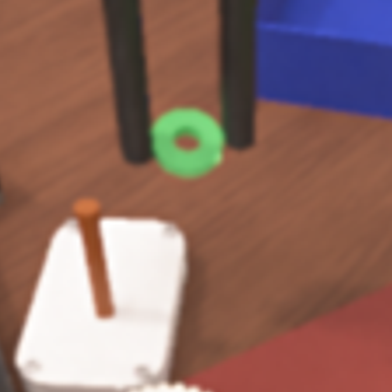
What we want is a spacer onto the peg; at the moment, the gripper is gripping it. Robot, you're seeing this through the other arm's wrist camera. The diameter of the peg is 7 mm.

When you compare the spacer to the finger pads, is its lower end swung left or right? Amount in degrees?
Can't tell exactly from this view: somewhere between 16° left and 42° right. A closer look or another angle would help.
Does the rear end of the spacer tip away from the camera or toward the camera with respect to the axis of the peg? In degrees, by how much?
Toward, 21°
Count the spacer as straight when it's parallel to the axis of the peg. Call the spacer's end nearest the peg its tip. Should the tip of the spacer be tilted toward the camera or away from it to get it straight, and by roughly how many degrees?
Toward the camera, 21°
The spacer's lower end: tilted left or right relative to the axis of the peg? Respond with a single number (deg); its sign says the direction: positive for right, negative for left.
-3
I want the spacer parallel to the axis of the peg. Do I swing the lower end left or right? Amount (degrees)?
Right, 3°
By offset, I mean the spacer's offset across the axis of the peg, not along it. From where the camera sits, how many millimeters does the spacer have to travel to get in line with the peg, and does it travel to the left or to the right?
30.2 mm, to the left
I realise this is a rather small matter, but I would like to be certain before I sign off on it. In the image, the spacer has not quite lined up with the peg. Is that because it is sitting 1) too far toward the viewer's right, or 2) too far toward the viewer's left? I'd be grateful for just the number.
1
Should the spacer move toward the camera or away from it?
toward
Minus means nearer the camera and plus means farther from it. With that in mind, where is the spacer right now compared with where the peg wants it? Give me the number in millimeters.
+17.4 mm
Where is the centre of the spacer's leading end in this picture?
[186, 147]
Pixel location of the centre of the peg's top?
[86, 206]
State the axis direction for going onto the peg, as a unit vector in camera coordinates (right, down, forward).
[-0.02, 0.64, 0.77]
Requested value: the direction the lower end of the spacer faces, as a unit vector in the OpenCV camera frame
[-0.13, 0.33, 0.94]
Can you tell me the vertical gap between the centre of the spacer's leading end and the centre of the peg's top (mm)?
4.9 mm
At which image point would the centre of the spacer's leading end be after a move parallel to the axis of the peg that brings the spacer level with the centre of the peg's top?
[187, 161]
